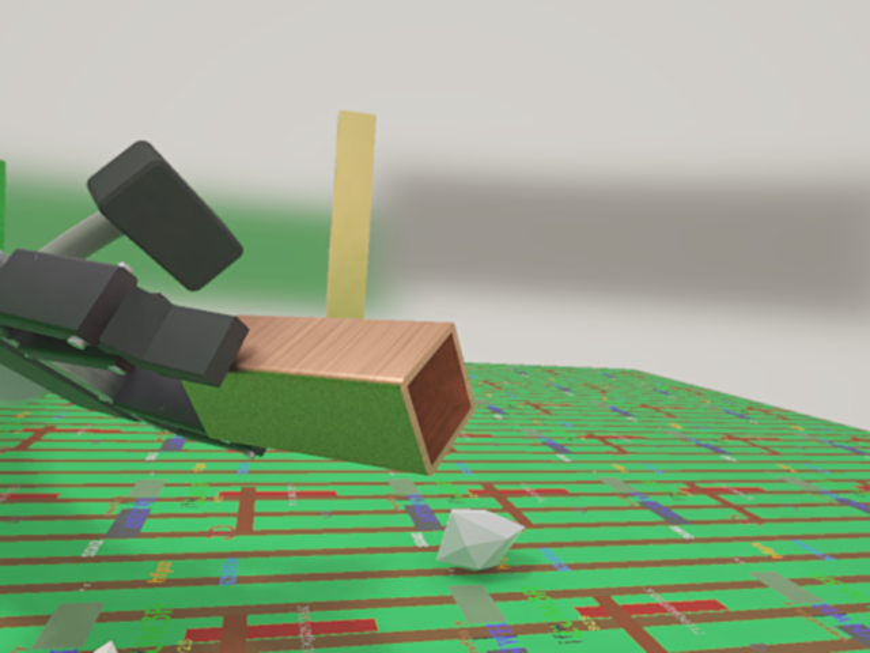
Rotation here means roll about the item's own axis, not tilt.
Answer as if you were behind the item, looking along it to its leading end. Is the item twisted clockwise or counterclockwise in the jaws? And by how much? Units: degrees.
27 deg counterclockwise
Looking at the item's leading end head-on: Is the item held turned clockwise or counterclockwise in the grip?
Clockwise
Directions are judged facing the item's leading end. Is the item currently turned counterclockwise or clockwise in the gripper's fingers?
Clockwise
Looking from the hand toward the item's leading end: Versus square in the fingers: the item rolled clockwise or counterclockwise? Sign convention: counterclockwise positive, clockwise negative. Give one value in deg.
+27
